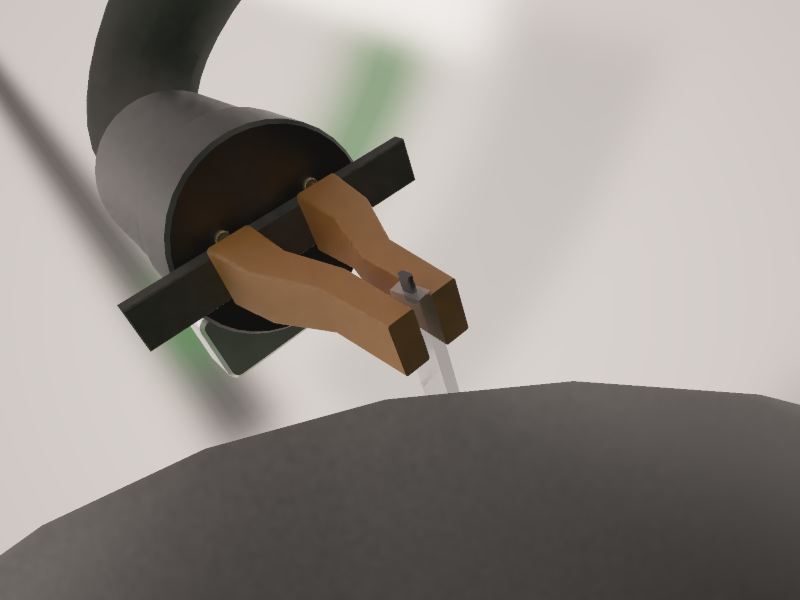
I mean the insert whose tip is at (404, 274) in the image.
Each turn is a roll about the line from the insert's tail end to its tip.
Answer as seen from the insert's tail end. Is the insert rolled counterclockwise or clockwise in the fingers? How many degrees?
clockwise, 10 degrees
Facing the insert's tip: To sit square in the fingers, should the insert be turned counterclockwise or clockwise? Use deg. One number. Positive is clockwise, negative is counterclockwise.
10
